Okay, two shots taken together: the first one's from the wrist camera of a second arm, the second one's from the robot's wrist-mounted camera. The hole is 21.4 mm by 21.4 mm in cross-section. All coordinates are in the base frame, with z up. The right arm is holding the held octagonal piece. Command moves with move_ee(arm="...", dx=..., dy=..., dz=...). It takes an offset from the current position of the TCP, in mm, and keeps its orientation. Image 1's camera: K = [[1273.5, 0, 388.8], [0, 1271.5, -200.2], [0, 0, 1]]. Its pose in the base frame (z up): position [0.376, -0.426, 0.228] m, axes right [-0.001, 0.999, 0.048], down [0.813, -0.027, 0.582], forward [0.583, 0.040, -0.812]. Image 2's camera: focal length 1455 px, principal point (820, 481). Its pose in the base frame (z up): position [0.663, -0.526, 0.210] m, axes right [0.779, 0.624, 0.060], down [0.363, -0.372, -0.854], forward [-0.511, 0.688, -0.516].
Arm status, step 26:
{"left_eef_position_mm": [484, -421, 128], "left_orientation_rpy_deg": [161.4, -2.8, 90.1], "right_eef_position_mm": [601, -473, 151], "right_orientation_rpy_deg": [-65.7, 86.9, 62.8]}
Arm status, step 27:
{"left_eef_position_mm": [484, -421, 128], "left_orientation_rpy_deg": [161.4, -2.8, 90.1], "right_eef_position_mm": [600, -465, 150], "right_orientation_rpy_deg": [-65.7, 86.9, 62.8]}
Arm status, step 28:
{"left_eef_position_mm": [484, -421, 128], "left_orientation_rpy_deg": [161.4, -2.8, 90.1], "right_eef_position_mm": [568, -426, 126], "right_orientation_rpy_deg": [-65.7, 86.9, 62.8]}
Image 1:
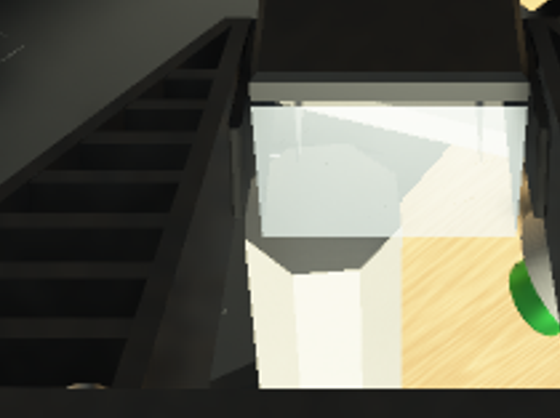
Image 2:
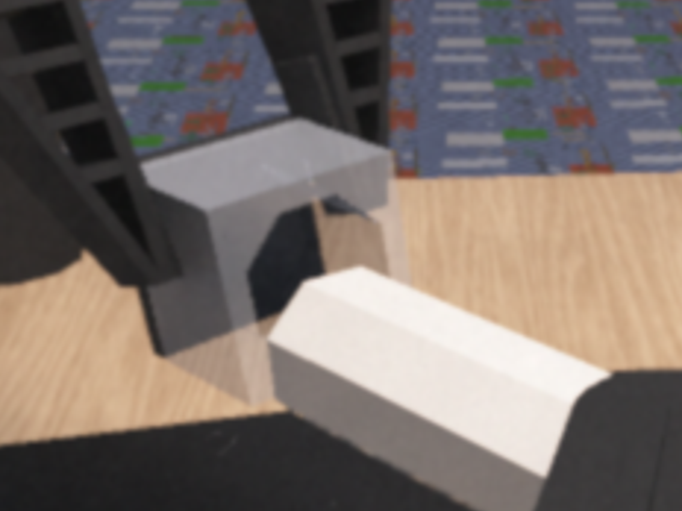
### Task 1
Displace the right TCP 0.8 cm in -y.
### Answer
move_ee(arm="right", dx=0, dy=-8, dz=0)
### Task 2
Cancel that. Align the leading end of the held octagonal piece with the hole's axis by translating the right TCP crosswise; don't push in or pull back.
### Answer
move_ee(arm="right", dx=0, dy=9, dz=3)
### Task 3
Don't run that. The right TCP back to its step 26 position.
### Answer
move_ee(arm="right", dx=33, dy=-47, dz=25)
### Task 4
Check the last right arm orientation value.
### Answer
[-65.7, 86.9, 62.8]
